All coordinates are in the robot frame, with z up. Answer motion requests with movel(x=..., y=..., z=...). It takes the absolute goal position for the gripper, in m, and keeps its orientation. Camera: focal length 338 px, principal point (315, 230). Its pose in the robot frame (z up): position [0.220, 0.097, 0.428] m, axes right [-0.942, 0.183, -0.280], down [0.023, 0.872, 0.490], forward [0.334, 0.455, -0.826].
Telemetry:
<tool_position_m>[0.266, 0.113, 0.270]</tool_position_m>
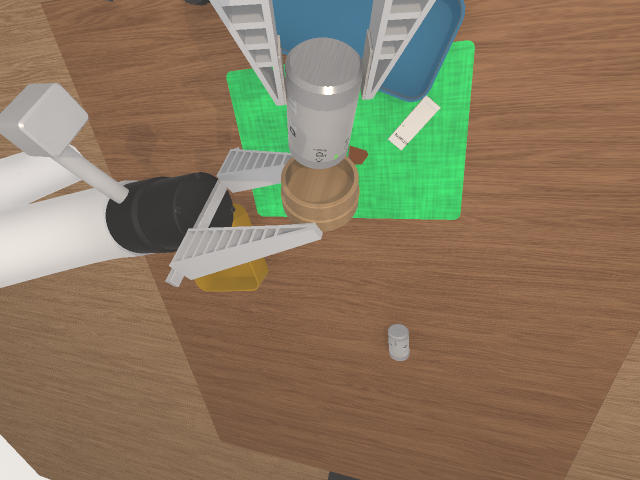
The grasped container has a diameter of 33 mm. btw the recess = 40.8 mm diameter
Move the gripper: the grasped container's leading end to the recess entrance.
movel(x=0.269, y=0.131, z=0.268)
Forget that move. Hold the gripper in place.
movel(x=0.266, y=0.113, z=0.270)
